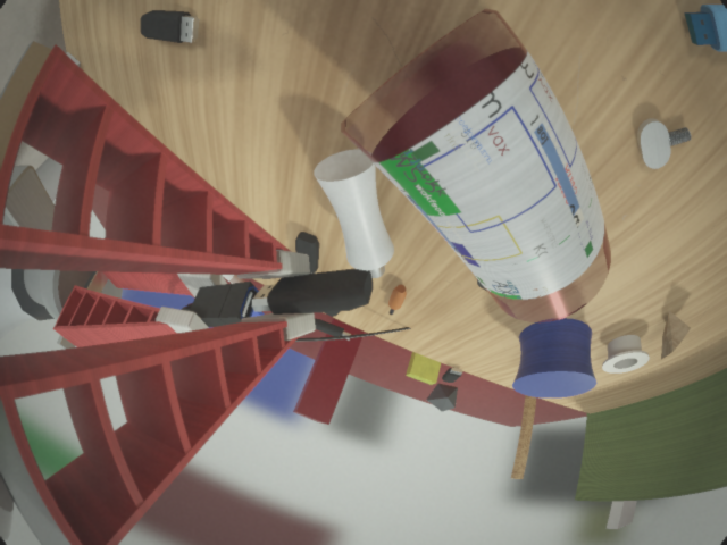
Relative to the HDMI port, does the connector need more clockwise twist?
No.

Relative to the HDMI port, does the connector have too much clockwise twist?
Yes.

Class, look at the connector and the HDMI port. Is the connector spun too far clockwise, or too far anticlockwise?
clockwise

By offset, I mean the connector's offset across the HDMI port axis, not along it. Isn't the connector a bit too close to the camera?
No

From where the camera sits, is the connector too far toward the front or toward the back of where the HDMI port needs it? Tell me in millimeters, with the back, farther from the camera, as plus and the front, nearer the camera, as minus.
+4 mm

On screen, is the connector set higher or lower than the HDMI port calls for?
higher

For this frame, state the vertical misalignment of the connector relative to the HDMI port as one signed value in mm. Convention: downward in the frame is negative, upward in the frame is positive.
+2 mm

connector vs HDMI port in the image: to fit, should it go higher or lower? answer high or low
low
